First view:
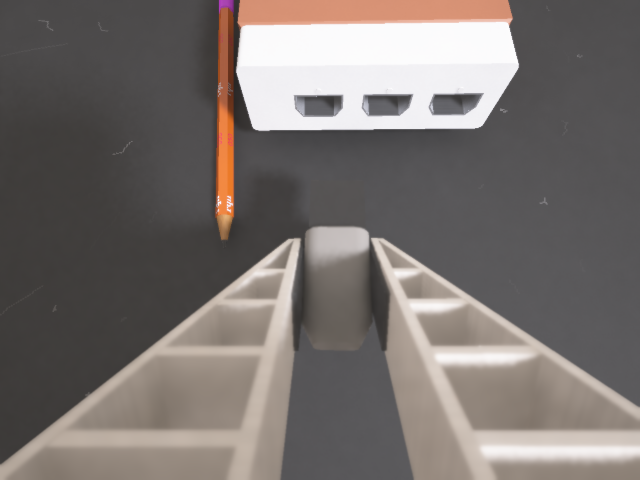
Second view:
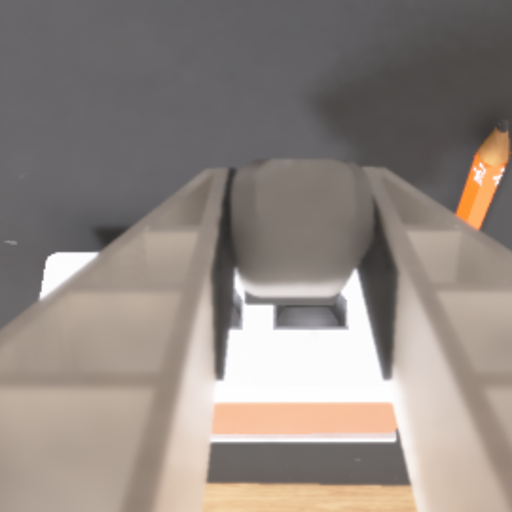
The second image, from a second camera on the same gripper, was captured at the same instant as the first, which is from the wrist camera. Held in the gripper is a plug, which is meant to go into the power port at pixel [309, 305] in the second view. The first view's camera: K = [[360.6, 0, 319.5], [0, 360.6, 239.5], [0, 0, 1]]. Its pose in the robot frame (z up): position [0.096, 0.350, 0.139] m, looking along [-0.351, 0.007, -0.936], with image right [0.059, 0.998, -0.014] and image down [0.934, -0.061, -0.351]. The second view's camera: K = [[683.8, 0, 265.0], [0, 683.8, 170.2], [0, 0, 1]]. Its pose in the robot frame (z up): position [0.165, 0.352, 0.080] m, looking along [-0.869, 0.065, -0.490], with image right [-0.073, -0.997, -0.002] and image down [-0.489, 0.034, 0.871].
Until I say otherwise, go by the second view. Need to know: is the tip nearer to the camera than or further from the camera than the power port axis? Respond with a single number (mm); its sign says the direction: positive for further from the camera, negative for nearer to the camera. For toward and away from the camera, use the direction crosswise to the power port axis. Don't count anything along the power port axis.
-9
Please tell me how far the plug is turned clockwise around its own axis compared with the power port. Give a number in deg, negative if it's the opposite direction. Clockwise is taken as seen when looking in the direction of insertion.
0
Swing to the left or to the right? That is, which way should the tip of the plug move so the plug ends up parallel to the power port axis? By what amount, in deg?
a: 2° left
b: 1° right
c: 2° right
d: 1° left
c
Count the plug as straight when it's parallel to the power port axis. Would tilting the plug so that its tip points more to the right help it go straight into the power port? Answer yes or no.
yes
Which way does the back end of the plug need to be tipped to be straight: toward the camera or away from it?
The back end needs to be tipped away from the camera.
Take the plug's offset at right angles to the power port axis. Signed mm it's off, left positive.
5 mm
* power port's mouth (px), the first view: (318, 106)
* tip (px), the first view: (336, 189)
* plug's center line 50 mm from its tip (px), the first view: (336, 345)
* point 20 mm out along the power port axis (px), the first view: (318, 149)
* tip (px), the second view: (288, 279)
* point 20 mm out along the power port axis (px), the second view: (313, 277)
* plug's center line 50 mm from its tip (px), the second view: (305, 194)
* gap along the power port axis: 41 mm
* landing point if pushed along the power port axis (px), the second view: (286, 338)
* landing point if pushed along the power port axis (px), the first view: (334, 90)
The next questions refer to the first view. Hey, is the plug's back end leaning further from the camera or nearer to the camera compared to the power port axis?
nearer
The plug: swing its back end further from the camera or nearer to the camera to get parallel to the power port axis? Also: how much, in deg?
further, 8°
